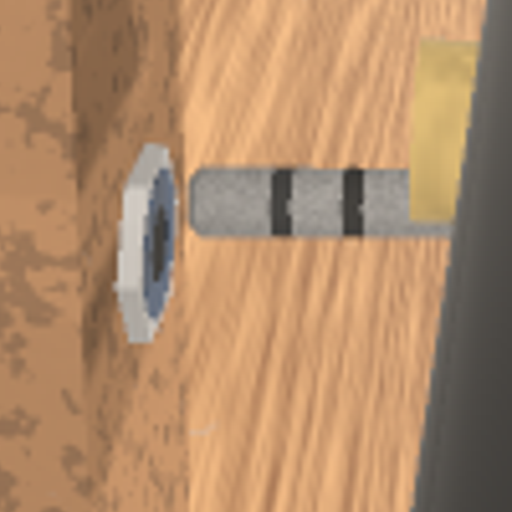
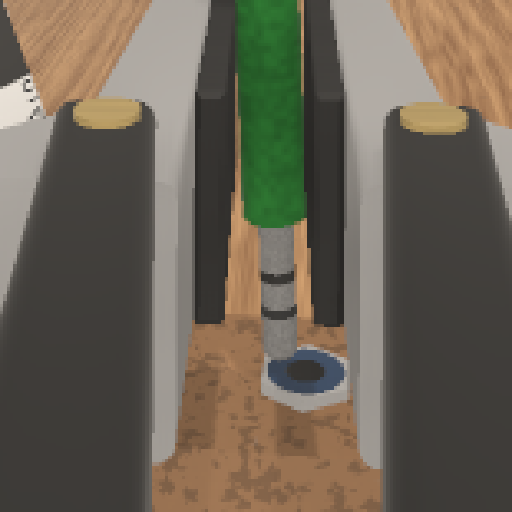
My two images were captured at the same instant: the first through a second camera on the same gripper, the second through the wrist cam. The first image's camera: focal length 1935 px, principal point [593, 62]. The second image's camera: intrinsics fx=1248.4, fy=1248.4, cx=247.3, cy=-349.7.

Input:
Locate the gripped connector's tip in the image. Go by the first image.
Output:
[190, 201]
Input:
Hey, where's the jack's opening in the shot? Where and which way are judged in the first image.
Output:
[159, 243]
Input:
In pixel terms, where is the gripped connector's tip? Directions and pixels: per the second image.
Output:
[280, 353]
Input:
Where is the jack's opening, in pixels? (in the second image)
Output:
[305, 371]
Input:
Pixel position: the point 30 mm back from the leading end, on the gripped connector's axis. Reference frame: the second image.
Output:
[268, 52]
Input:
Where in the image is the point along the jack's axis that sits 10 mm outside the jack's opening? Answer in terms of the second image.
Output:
[306, 270]
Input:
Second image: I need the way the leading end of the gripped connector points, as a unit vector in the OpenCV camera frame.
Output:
[0.04, 1.00, -0.01]
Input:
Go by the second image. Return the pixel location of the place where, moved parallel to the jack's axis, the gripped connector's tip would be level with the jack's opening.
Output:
[280, 370]
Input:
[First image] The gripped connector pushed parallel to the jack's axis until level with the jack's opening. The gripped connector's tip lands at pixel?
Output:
[157, 200]
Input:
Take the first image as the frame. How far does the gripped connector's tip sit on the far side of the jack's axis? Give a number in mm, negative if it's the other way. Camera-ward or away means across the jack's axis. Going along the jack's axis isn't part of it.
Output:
-1.3
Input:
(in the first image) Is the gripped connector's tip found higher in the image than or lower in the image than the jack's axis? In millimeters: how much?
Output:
Higher, 2.1 mm
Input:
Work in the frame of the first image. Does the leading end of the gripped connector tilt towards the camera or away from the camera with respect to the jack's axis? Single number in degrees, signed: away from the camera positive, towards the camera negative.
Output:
1.5
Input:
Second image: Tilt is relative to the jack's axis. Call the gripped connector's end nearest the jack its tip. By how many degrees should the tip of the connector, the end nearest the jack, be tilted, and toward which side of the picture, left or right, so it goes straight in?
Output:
2.8° to the left
